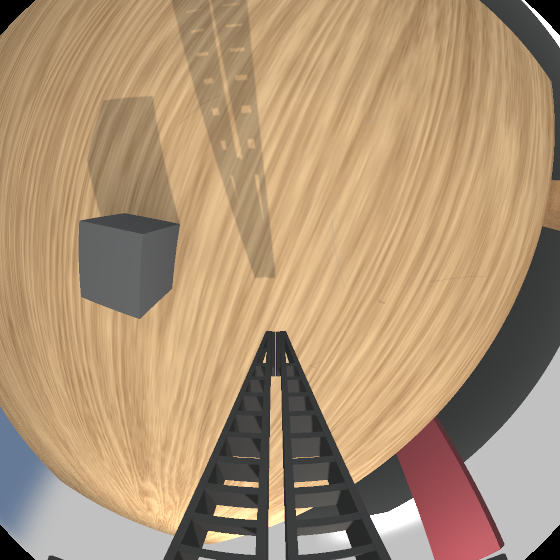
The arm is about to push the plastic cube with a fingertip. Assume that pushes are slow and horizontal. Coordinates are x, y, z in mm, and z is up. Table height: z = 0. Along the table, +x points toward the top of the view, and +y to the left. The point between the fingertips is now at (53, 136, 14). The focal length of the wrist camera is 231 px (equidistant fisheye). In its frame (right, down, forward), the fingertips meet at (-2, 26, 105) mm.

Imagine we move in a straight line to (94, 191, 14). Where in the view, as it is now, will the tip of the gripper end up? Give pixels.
(152, 249)

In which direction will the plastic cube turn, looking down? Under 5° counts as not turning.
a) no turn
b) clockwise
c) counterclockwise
c

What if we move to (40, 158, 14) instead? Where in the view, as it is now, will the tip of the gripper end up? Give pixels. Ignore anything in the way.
(233, 357)

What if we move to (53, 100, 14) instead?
(352, 333)
